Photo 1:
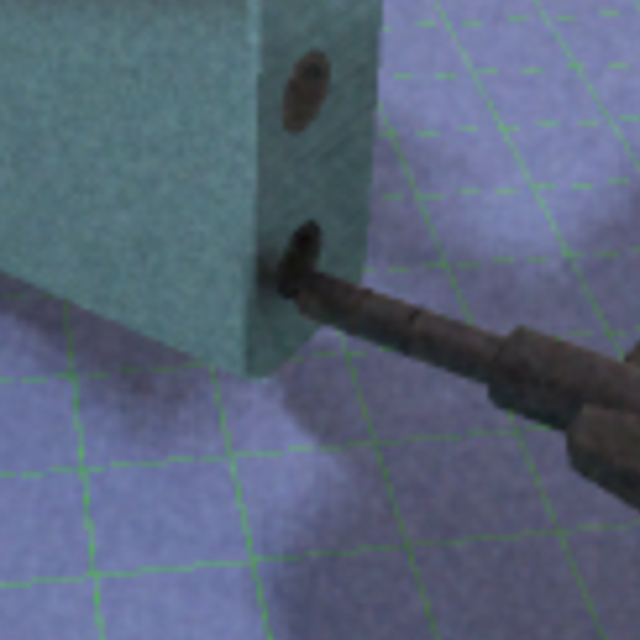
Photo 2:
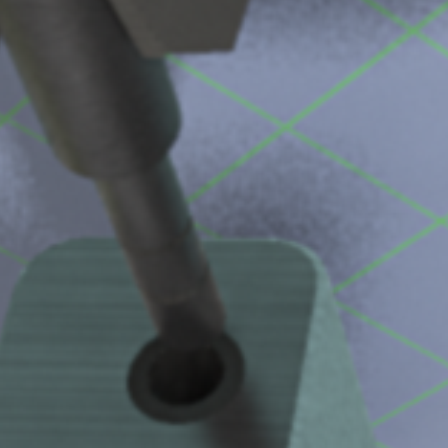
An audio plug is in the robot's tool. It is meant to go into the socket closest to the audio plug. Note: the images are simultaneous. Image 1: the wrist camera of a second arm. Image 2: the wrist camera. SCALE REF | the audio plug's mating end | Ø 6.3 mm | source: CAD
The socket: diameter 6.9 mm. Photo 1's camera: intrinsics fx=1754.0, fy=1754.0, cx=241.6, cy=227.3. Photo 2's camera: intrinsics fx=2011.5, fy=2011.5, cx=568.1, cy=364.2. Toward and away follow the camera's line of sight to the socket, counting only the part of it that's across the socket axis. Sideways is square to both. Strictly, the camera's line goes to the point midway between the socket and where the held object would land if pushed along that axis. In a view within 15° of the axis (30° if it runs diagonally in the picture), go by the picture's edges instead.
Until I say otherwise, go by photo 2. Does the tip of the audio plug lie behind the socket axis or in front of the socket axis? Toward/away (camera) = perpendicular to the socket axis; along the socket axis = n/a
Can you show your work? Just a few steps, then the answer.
Photo 2: tip at (192, 325), socket at (186, 374)
Photo 1: tip at (304, 291), socket at (299, 259)
Let g be the gap along the axis, d the offset away from photo 2's camera, and s the offset to the right in photo 2
s ≈ 2.1 mm
In photo 2 it looks 3.8 mm out along the axis: 0.6 g + 0.8 d - 0.01 s = 3.8
In photo 1 it looks 2.1 mm out along the axis: 0.9 g + 0.4 d - 0.17 s = 2.1
Solving: g = 0.9 mm, d = 4.1 mm
=> Behind
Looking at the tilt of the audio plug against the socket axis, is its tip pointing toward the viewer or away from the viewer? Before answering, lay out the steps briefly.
If it were straight, the audio plug would be seen about 38° from end-on
It's seen about 33° from end-on
Its back end leans 38 - 33 = 5° toward the viewer, so its tip points away from the viewer
=> Away
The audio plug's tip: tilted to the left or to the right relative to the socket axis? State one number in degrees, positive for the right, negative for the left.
0
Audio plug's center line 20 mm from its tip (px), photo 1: (438, 340)
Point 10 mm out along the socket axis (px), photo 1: (367, 286)
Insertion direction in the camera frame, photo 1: [-0.82, -0.33, 0.46]
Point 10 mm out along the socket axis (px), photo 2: (158, 307)
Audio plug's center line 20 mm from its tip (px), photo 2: (143, 199)
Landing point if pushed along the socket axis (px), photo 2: (195, 331)
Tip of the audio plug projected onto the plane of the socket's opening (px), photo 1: (298, 289)
